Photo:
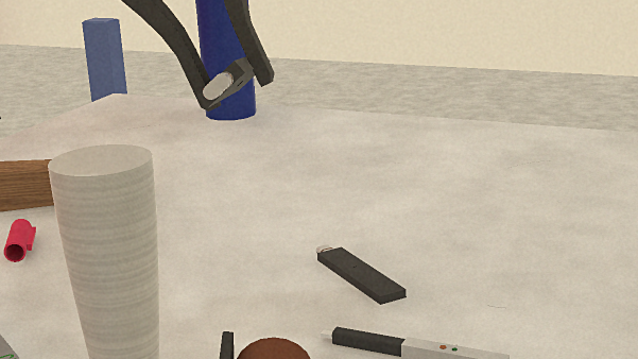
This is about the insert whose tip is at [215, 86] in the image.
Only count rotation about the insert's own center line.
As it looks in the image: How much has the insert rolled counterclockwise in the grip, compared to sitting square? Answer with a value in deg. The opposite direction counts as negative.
+17.9
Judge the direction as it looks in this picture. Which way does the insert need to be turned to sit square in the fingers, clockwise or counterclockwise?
clockwise
